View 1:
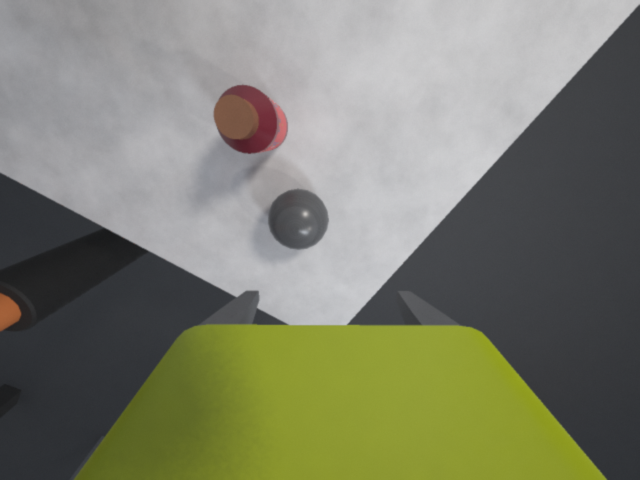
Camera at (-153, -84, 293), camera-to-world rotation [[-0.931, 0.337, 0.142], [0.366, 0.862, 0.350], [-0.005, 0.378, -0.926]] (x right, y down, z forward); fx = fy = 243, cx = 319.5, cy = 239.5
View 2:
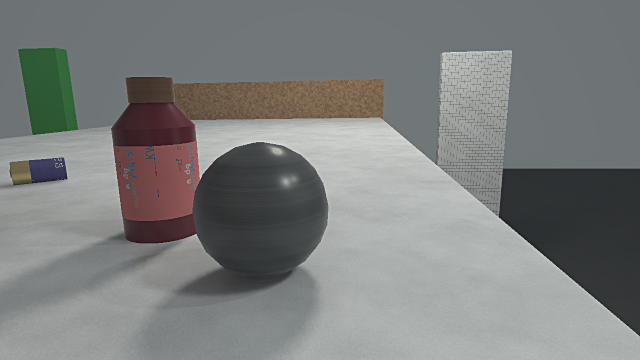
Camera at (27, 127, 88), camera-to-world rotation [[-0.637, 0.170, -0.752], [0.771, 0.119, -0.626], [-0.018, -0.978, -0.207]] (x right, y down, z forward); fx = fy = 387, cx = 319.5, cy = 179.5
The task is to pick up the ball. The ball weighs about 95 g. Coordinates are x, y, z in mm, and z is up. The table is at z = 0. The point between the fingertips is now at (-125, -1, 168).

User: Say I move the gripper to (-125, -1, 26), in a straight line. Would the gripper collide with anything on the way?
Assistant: Yes.
